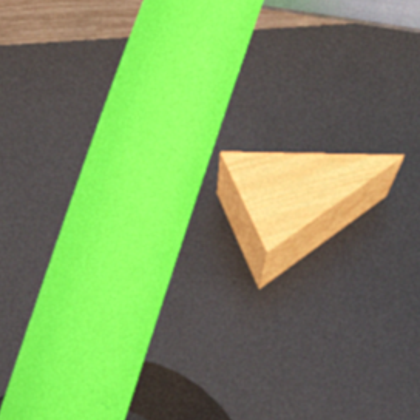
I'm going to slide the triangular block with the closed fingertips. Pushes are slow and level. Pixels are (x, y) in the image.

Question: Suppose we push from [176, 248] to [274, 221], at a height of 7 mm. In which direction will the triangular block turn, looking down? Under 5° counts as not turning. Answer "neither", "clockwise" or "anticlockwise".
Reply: neither
